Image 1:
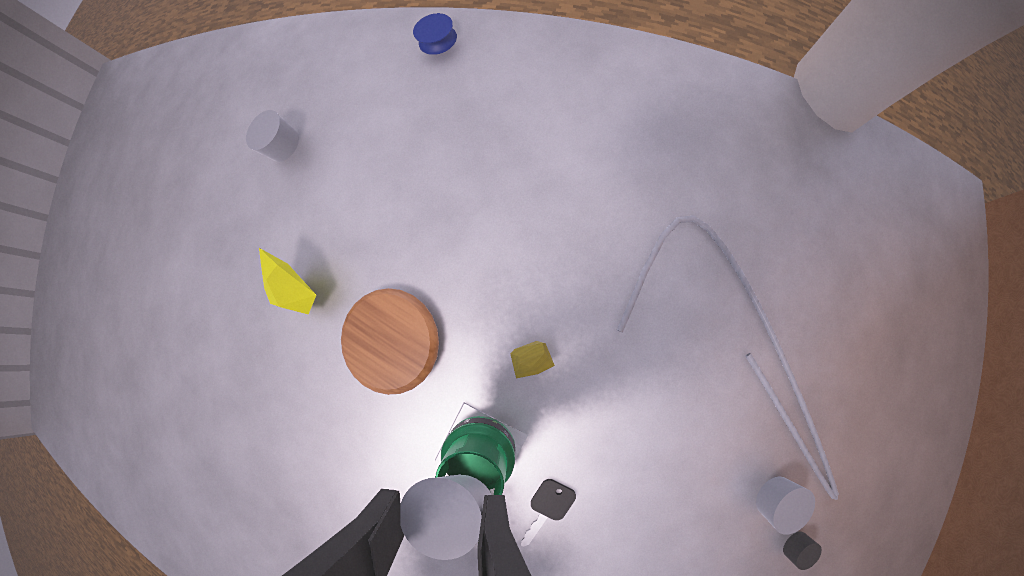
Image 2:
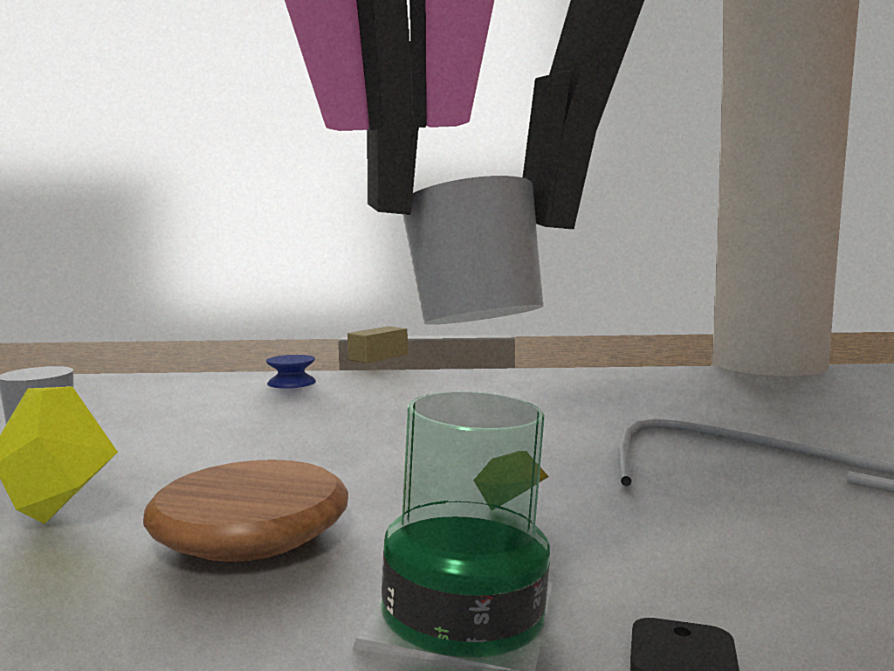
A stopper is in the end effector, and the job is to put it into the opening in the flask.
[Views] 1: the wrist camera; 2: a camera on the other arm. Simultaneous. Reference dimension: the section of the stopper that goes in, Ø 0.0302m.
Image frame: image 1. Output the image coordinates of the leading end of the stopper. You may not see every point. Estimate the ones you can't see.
[461, 506]

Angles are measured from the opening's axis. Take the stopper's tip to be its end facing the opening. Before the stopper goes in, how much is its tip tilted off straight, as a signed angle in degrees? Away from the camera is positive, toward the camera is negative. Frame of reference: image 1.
+12.7°

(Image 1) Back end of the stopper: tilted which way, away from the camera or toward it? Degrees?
Toward the camera, 12.7°

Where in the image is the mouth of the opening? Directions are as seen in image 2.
[476, 408]

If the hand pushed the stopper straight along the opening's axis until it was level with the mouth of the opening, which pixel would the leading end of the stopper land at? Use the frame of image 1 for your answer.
[469, 485]

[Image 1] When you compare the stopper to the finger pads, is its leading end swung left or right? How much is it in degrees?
9.8° right

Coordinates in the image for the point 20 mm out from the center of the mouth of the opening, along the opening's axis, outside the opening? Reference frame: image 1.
[463, 500]

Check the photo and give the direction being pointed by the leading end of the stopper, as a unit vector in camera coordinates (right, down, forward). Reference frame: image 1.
[0.17, 0.33, 0.93]

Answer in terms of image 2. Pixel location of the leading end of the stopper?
[483, 315]

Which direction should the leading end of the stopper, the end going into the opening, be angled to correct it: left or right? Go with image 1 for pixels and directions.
left

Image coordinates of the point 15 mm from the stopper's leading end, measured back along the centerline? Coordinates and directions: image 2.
[474, 253]

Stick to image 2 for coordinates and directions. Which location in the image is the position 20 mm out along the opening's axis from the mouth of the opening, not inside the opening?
[481, 328]

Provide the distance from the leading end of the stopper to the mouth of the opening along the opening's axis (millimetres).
23.4

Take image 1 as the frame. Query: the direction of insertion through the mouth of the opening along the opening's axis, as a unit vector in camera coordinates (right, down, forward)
[0.03, 0.07, 1.00]

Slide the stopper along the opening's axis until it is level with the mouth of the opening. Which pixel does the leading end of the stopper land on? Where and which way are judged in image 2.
[477, 410]

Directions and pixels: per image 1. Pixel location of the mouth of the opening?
[469, 483]
